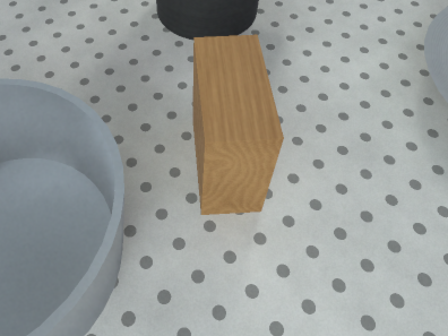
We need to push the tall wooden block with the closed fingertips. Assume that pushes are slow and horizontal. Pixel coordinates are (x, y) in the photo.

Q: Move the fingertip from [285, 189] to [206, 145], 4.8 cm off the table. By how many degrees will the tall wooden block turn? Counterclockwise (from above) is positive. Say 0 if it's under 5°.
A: -28
